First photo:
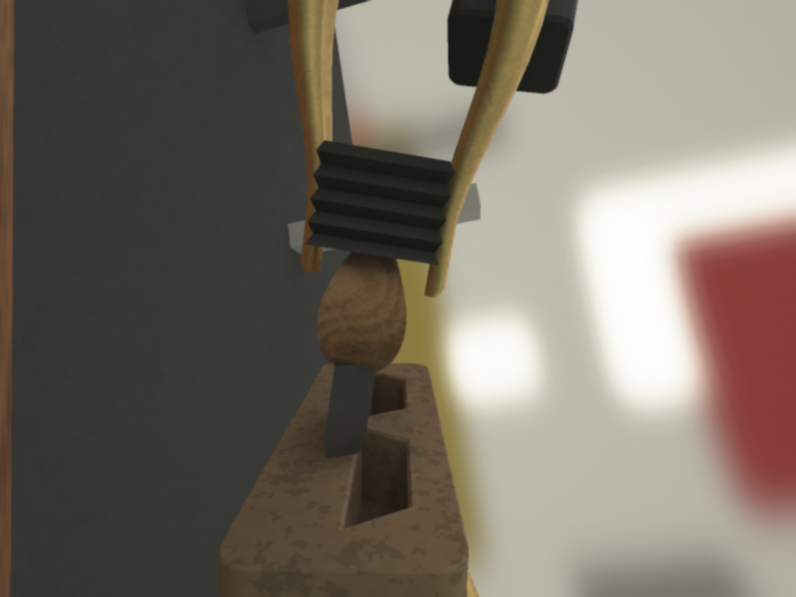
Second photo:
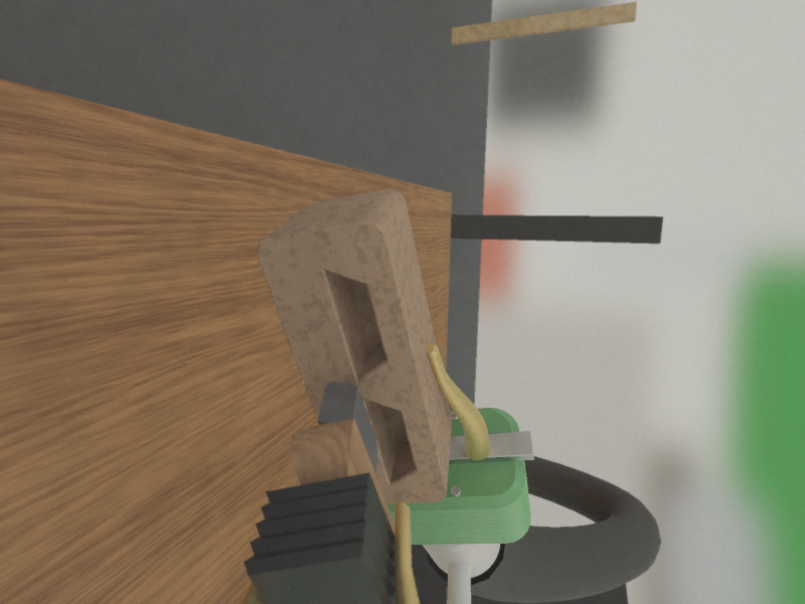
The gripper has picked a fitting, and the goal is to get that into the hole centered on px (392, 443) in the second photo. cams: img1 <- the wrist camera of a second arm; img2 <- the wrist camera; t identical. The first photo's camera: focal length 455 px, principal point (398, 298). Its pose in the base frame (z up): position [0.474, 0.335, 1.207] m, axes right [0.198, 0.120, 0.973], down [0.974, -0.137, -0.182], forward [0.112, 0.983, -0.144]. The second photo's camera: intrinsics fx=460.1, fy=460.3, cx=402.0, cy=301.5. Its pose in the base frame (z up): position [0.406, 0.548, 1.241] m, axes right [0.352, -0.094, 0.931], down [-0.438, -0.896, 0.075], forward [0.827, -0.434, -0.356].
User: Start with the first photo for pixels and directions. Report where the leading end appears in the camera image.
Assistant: (347, 429)
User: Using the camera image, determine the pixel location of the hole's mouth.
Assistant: (380, 467)
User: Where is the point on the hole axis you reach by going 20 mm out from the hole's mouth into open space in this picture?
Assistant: (381, 380)
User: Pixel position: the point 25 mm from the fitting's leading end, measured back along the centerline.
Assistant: (361, 337)
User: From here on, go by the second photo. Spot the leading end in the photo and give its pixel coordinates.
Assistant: (356, 411)
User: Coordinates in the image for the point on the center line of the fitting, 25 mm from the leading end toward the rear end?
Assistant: (349, 466)
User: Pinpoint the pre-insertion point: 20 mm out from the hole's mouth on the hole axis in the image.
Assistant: (382, 487)
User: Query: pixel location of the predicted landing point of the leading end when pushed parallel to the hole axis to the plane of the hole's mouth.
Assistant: (357, 409)
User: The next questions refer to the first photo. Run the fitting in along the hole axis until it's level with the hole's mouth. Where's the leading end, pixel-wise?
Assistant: (347, 434)
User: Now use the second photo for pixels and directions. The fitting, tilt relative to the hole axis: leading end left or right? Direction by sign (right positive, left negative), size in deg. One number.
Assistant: -8
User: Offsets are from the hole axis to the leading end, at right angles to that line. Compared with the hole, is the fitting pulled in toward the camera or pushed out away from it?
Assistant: Pulled in
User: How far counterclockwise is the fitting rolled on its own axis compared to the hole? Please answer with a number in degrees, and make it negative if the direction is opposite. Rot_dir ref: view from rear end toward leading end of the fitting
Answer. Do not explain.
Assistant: 2
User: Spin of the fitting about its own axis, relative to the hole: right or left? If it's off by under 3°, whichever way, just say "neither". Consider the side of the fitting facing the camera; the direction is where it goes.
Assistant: neither
